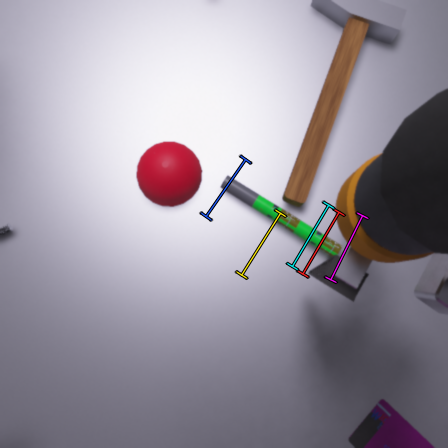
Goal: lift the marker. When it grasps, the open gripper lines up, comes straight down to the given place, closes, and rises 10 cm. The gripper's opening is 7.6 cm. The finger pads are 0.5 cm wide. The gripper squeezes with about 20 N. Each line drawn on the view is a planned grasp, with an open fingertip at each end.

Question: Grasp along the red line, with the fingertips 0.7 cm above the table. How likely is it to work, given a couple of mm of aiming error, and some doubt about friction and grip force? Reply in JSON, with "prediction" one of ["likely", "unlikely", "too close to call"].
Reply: {"prediction": "likely"}
